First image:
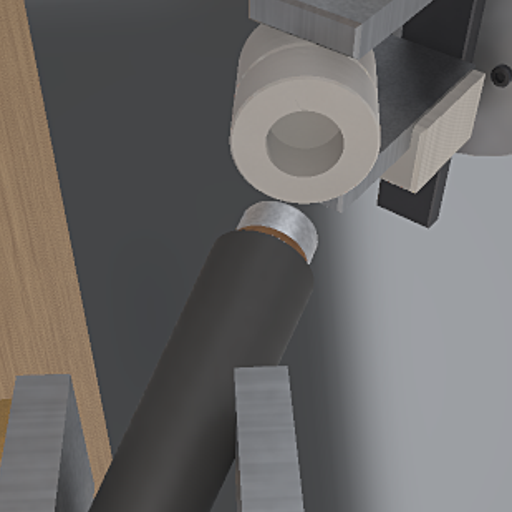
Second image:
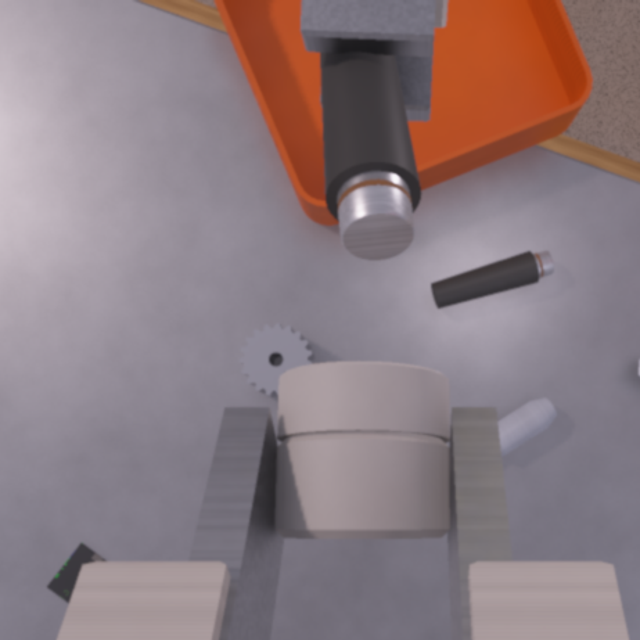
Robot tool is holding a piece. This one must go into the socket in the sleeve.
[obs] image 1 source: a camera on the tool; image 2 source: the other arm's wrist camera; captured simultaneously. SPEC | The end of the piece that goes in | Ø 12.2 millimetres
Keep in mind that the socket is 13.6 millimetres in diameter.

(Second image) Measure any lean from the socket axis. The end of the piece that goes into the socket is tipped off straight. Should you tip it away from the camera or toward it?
away
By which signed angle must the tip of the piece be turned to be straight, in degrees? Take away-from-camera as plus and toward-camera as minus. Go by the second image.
+17°
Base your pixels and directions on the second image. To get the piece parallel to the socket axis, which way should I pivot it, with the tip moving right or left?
left
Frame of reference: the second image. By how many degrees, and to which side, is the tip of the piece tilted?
5° to the right
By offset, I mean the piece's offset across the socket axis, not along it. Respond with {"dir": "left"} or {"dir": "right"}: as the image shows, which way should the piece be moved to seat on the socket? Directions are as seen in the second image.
{"dir": "left"}
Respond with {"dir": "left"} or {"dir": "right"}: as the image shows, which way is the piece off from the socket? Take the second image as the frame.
{"dir": "right"}
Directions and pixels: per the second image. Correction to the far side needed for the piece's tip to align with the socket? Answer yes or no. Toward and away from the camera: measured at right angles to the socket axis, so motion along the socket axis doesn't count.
no
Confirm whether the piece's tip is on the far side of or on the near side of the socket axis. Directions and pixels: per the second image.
far side
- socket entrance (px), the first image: (304, 145)
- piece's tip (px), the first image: (280, 229)
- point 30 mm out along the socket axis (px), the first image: (301, 264)
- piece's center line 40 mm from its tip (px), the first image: (179, 446)
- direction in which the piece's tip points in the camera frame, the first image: [0.35, -0.78, 0.51]
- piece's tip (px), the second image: (378, 237)
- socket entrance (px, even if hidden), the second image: (364, 379)
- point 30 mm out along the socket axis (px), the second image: (366, 195)
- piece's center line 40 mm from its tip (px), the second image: (358, 69)
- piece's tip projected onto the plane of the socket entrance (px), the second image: (377, 383)
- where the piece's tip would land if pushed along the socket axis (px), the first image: (285, 135)
